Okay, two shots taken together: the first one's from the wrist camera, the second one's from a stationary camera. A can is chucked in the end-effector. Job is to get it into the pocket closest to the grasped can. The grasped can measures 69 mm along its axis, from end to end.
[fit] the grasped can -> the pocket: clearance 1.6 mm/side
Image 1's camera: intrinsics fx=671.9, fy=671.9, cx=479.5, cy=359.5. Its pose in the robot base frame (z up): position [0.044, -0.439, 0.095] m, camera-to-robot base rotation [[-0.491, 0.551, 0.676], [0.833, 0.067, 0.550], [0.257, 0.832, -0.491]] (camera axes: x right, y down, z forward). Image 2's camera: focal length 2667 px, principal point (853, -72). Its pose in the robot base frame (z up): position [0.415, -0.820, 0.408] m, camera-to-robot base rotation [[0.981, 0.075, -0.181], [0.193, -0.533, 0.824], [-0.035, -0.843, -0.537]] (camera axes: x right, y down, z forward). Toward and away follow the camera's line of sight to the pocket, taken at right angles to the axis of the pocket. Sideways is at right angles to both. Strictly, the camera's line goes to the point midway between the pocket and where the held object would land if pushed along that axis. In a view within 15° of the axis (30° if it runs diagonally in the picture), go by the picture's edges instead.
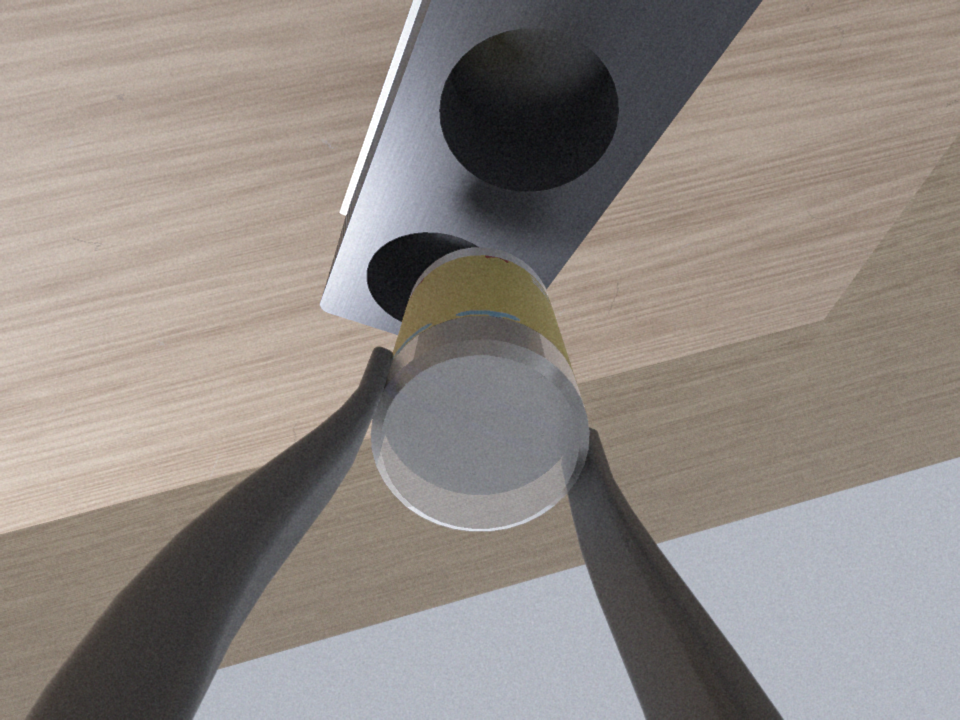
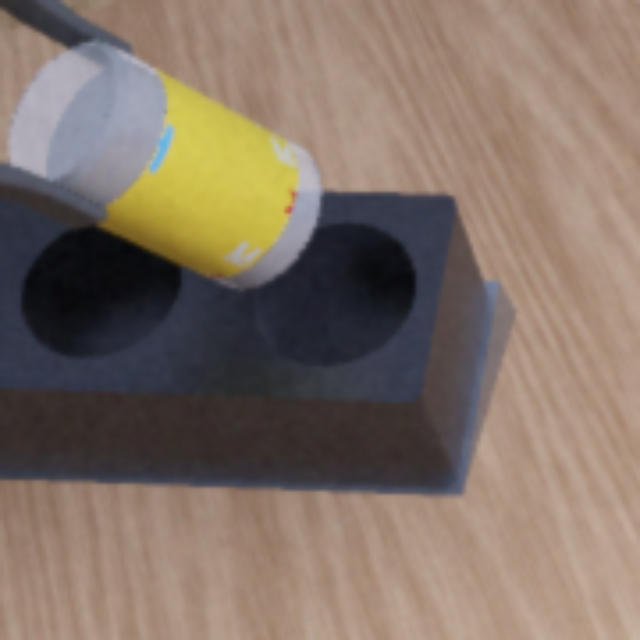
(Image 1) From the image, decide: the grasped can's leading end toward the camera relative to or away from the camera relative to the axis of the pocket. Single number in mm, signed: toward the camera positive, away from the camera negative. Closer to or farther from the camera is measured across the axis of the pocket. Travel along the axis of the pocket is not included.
11.1
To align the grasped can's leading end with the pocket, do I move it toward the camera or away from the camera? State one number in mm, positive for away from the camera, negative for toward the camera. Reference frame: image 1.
11.1
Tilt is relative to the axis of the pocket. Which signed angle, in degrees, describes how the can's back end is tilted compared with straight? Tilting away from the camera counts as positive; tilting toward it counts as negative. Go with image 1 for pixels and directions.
-29°
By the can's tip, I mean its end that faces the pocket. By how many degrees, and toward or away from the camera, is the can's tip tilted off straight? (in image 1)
29 degrees, away from the camera.
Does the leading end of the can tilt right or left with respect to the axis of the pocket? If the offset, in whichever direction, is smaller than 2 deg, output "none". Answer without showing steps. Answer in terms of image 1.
none
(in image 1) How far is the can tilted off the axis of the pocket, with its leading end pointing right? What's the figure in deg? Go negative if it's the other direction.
0
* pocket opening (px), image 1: (435, 285)
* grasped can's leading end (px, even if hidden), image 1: (479, 316)
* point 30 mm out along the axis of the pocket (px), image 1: (423, 365)
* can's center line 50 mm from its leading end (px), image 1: (479, 398)
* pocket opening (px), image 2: (335, 293)
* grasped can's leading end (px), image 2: (267, 218)
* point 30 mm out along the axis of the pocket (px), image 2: (308, 231)
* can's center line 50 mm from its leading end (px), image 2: (121, 144)
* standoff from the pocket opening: 20.0 mm
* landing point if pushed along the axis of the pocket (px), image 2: (286, 259)
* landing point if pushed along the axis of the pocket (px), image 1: (483, 264)
